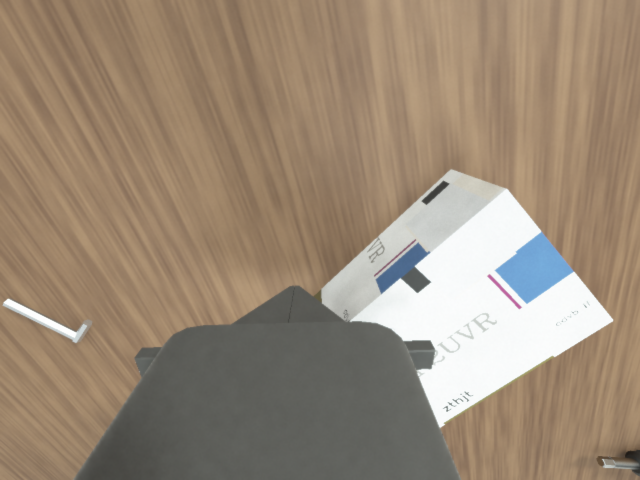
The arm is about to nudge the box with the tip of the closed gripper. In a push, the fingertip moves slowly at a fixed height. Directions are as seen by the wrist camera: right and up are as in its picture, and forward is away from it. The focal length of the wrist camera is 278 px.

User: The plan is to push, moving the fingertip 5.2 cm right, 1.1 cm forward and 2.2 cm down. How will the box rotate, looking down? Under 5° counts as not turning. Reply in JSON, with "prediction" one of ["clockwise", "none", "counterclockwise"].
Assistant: {"prediction": "counterclockwise"}

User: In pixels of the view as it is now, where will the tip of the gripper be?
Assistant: [387, 324]
